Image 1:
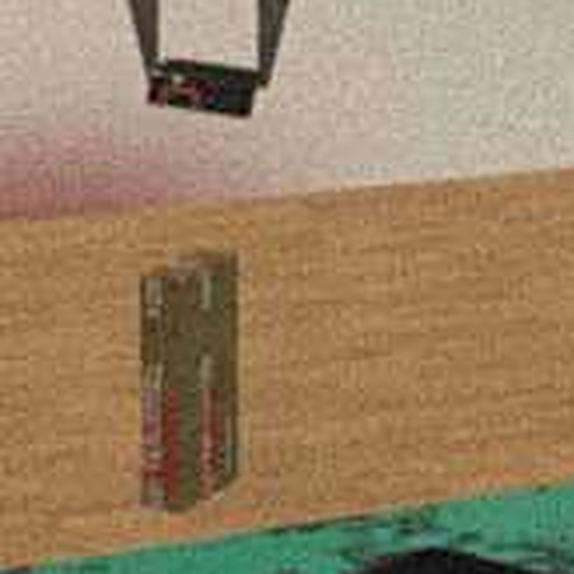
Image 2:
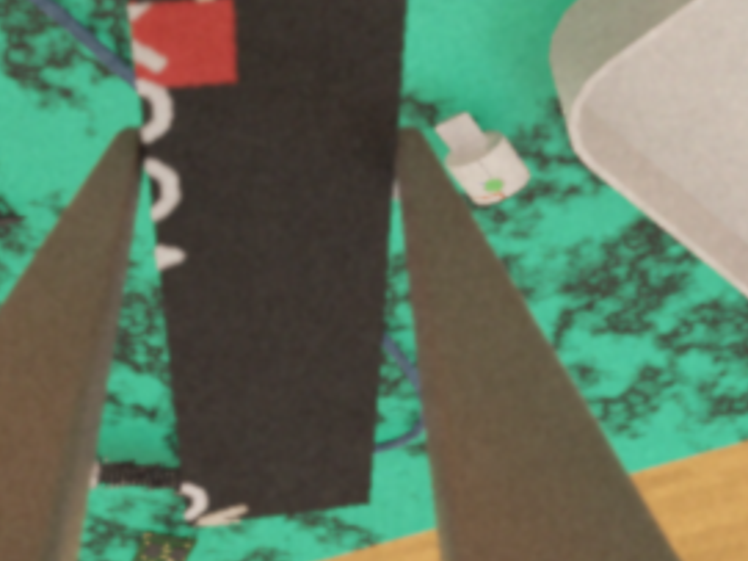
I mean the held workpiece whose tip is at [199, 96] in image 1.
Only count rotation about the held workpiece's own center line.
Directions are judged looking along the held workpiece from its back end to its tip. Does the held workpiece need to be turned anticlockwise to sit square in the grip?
no
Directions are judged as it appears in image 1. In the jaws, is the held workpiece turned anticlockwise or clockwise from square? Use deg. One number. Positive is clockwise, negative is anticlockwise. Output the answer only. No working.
8
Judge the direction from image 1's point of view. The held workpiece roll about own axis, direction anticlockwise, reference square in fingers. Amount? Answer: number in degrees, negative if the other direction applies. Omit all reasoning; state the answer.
-8
